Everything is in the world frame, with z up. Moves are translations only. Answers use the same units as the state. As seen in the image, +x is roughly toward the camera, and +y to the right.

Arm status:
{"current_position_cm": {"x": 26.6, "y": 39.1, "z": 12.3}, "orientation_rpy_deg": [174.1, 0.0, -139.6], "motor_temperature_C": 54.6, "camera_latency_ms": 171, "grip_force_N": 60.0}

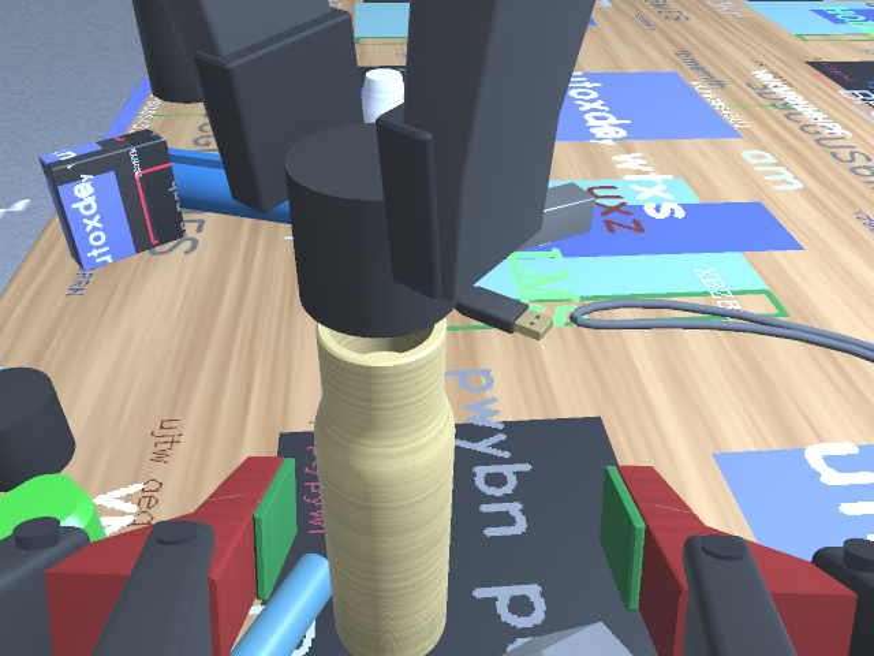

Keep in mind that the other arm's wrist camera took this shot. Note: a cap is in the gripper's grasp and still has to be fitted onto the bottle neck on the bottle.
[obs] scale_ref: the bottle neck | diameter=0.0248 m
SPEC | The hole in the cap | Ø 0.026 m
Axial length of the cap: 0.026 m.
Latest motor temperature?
54.6 C
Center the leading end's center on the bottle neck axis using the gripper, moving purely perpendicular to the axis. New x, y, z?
{"x": 26.7, "y": 39.1, "z": 12.3}
